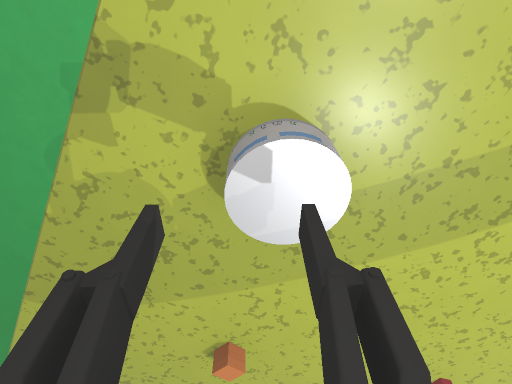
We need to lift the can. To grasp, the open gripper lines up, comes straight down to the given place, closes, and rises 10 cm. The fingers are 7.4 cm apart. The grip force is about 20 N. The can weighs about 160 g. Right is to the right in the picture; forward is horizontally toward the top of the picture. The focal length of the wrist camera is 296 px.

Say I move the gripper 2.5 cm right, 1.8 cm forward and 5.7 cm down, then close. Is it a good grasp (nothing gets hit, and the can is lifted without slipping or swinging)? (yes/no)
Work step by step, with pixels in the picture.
Open fingertips: [216, 143] and [327, 144]
Their height above the table: 1.6 cm
Way in: a finger hits the can at [342, 170].
Answer: no

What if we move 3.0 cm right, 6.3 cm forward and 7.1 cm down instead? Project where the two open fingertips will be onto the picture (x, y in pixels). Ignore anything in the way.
[221, 68] and [340, 69]

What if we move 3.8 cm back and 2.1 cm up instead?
[164, 299] and [299, 298]

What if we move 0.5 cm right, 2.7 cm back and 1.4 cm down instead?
[182, 239] and [300, 238]

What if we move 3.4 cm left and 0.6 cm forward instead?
[94, 212] and [236, 211]

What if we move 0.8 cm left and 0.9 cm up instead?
[141, 232] and [287, 231]

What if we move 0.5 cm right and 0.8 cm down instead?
[174, 212] and [307, 211]

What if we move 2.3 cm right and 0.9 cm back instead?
[205, 232] and [339, 232]

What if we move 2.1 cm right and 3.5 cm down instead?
[209, 185] and [325, 185]
